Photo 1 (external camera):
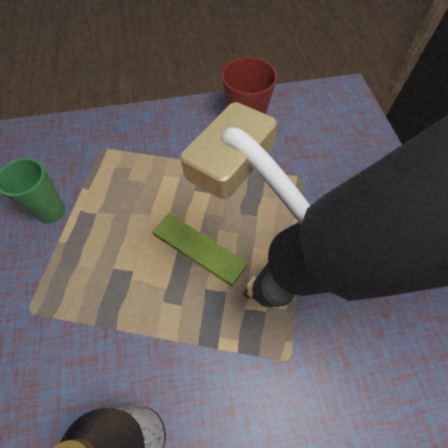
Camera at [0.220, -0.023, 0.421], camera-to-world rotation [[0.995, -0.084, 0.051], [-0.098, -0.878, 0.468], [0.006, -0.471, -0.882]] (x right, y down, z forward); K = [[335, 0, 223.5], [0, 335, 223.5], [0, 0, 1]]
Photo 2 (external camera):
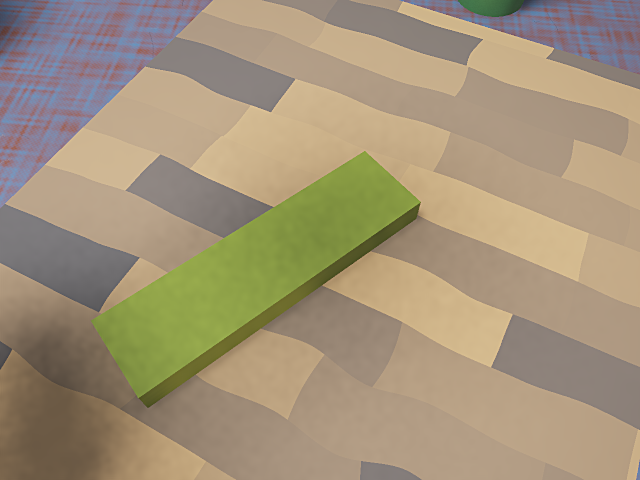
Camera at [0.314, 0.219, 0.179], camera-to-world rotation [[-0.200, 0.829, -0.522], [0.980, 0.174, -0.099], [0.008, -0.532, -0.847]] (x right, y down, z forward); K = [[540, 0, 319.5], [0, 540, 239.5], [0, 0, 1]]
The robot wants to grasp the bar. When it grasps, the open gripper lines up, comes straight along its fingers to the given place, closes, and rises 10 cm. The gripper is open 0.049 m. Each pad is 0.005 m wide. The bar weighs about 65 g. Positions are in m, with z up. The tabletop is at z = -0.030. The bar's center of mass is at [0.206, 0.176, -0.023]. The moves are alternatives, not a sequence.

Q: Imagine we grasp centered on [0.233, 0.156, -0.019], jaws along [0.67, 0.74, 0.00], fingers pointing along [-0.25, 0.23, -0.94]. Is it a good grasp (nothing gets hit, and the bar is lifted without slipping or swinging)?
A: Yes

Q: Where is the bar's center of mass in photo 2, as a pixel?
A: [268, 265]

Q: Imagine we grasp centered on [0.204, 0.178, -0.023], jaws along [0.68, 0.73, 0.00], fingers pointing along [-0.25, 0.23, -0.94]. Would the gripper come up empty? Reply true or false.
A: false

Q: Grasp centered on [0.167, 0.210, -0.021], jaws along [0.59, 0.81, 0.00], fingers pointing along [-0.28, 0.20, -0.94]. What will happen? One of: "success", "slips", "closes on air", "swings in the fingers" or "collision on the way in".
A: success

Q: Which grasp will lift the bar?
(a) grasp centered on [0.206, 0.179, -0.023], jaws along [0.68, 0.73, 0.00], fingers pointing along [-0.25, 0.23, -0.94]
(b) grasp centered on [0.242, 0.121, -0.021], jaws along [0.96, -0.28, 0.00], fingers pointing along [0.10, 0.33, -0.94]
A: (a)

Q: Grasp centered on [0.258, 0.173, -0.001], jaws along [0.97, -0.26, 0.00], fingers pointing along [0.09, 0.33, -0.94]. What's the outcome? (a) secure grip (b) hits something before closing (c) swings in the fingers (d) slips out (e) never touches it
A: e

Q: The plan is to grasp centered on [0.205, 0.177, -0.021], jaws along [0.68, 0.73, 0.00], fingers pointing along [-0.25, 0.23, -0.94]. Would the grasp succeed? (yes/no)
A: yes
